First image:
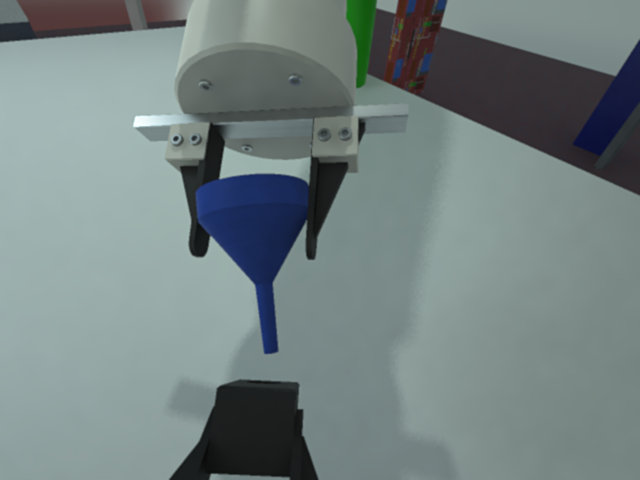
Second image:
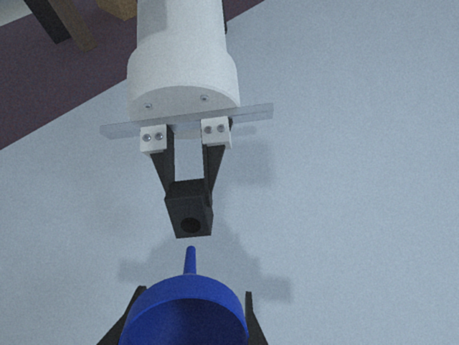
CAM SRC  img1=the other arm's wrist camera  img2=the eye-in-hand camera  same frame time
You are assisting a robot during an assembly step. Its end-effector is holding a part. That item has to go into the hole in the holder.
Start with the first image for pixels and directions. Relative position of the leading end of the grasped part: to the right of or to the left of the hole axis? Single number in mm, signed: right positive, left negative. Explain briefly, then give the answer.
Tip at [271, 352], hole at [264, 382]
Gap along the axis ≈ 9.5 mm
Pushed straight in, it lands at [268, 380]
Its miss has a component of 4.1 px right
Scale that way ≈ 2.93 px/mm
Offset = 4.1 / 2.93 = 1.4 mm
Answer: 1.4
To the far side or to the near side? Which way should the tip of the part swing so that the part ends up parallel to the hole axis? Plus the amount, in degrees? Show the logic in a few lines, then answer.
If it were straight, the part would be seen about 91° from end-on
It's seen about 79° from end-on
Its tail end leans 91 - 79 = 12° to the near side, so its tip points to the far side
Answer: Near side, 12°
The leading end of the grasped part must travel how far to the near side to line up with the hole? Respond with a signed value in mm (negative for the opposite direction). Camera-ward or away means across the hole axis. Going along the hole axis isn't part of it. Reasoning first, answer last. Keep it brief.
The first image: tip at [271, 352], hole at [264, 382]
The second image: tip at [190, 249], hole at [190, 225]
Let g be the gap along the axis, d the offset away from the first image's camera, and s the offset to the right in the first image
s ≈ 1.4 mm
In the first image it looks 10.2 mm out along the axis: 1.0 g + 0.07 d = 10.2
In the second image it looks 13.1 mm out along the axis: 0.66 g + 0.65 d + 0.37 s = 13.1
Solving: g = 9.5 mm, d = 9.7 mm
Answer: 9.7
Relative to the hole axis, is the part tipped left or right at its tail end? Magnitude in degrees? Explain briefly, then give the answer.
Tip at [271, 352]
50 mm back along its center line: [257, 219]
If it were straight, that would be at [282, 226]
The difference has a component of 25.5 px left
At about 2.52 px/mm, that's 25.5 / 2.52 = 10.1 mm
Its tail end leans asin(10.1 / 50) = 12° that way, so its tip points right
Answer: Left, 12°
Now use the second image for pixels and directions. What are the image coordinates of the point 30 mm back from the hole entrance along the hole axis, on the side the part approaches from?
[180, 267]
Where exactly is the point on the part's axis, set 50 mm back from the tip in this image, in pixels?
[187, 323]
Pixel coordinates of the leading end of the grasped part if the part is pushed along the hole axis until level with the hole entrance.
[193, 237]
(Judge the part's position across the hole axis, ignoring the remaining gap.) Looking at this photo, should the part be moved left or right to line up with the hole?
It should be moved left.
